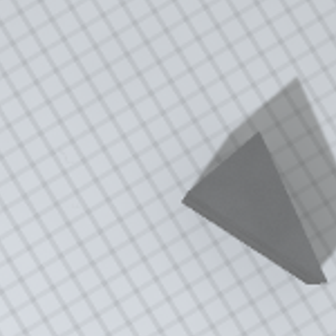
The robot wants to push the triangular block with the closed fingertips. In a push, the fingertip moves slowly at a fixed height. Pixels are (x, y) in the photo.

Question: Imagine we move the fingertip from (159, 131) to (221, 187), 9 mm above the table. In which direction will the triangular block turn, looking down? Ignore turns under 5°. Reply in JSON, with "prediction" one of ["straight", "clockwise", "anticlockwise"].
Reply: {"prediction": "straight"}
